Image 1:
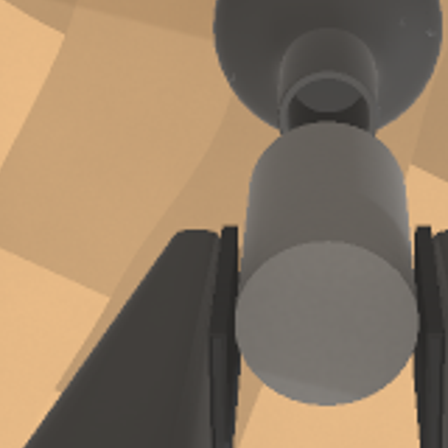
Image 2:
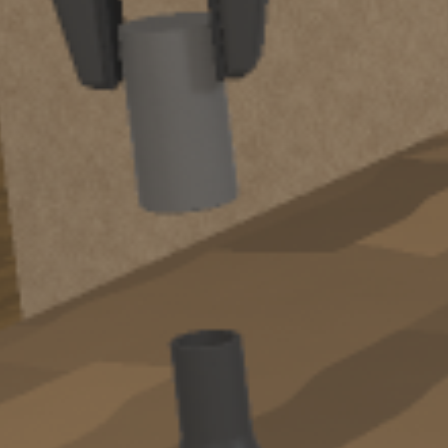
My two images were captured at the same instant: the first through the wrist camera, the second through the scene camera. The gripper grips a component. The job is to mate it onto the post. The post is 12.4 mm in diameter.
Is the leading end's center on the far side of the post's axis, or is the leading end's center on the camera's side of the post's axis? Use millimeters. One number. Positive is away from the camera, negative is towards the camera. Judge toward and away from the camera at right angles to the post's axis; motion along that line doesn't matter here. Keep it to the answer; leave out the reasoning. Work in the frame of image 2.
0.2
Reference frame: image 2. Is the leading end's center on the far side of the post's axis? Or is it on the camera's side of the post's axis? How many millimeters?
0.2 mm to the far side
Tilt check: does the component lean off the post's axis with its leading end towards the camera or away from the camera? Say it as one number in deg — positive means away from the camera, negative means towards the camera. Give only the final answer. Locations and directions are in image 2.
0
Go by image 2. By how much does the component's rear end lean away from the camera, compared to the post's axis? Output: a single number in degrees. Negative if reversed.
0
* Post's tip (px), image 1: (328,118)
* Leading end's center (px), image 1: (327,194)
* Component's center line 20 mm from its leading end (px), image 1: (326,273)
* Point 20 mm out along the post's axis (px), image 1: (328,181)
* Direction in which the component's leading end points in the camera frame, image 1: [0.00, -0.38, 0.93]
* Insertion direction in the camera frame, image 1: [0.00, -0.38, 0.93]
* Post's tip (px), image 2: (205,338)
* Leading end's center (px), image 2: (188,201)
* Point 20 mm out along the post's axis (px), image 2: (192,224)
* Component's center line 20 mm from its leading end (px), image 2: (175,86)
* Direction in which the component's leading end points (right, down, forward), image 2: [0.12, 0.99, 0.09]
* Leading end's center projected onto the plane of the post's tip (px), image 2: (205,338)
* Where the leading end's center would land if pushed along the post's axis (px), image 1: (327,116)
